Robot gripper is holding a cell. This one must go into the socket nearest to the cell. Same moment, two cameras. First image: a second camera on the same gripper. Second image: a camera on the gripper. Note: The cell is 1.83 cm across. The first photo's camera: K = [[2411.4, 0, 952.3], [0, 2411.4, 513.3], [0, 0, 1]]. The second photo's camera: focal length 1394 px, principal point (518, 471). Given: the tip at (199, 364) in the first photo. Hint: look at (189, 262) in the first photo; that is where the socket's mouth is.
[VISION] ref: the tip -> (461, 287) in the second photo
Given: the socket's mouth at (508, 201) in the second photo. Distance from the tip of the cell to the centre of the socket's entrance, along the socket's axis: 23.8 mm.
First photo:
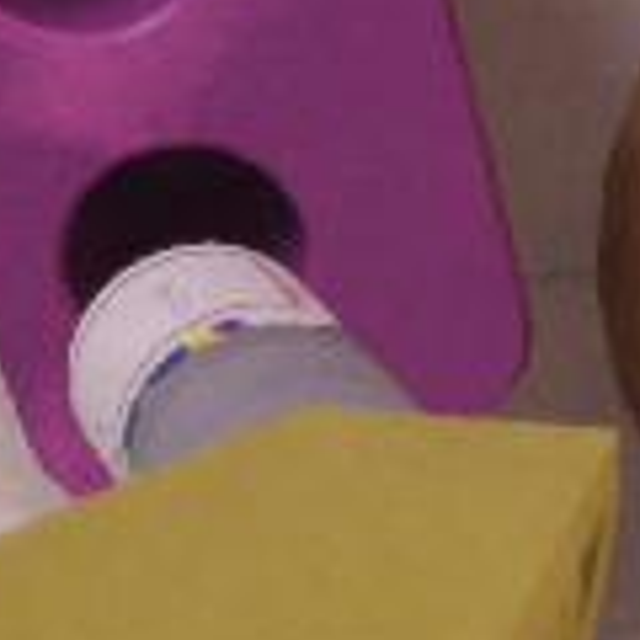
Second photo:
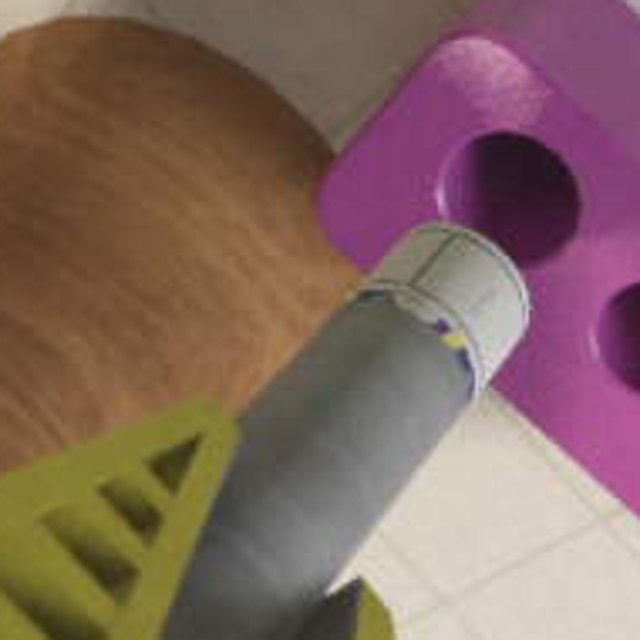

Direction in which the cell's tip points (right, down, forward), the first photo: [-0.52, -0.40, 0.75]
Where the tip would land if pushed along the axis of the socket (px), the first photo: (180, 252)
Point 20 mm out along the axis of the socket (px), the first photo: (206, 355)
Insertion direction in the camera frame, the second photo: [0.27, -0.57, 0.78]
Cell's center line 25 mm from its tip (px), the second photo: (356, 413)
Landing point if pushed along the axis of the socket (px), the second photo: (516, 204)

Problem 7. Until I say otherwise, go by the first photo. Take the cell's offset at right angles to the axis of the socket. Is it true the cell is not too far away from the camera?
Yes

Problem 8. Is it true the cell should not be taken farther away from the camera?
No
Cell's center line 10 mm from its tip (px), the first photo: (241, 416)
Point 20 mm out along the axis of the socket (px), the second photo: (463, 269)
